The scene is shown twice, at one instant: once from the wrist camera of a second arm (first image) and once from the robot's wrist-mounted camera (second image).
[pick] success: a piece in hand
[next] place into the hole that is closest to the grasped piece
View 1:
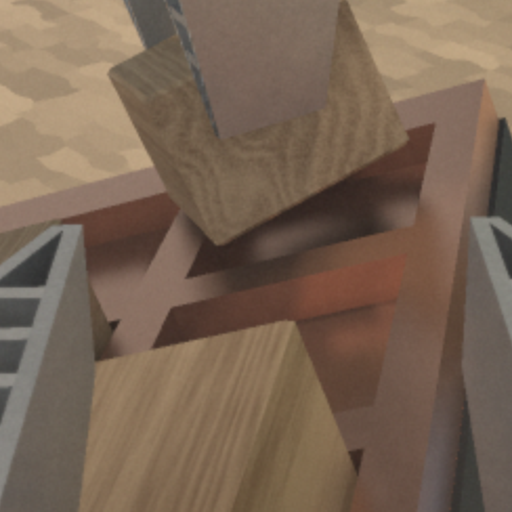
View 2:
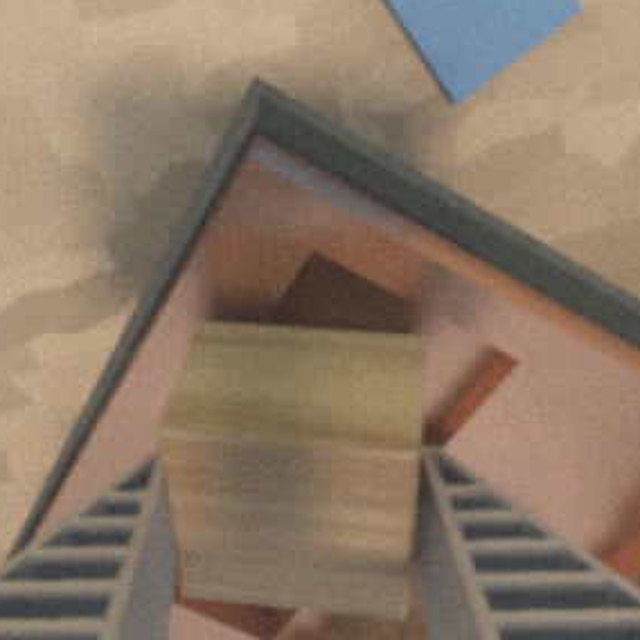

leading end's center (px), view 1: (284, 173)
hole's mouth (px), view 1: (316, 197)
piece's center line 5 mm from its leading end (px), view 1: (272, 148)
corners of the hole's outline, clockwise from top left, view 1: (235, 173), (436, 122), (413, 225), (184, 279)
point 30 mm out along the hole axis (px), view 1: (252, 32)
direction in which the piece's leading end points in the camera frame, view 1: [0.41, 0.87, 0.28]
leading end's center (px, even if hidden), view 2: (313, 412)
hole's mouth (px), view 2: (355, 391)
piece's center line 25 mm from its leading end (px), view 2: (290, 527)
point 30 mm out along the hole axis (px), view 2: (350, 520)
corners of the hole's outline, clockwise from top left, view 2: (312, 249), (521, 361), (390, 507), (202, 418)
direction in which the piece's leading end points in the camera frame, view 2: [0.15, -0.64, 0.76]
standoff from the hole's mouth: 3.4 mm
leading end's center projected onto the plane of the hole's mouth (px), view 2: (314, 400)
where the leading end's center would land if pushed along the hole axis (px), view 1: (291, 191)
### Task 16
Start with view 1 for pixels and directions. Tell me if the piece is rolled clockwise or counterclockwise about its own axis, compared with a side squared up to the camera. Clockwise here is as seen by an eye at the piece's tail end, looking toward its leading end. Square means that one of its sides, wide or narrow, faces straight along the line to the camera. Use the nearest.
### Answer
counterclockwise
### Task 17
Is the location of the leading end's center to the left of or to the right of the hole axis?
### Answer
left
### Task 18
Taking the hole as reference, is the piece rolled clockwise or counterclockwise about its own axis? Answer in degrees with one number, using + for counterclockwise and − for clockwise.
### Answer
30.3
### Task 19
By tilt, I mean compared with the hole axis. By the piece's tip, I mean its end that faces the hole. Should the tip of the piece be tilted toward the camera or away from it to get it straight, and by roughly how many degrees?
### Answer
Away from the camera, 3.5°
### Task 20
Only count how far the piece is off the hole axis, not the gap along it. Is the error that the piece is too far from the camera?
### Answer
Yes
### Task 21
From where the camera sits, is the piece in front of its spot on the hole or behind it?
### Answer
behind
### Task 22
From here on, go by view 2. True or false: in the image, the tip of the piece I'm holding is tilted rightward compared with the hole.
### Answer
True
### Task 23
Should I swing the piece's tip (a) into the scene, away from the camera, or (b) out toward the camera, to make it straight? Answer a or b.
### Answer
a
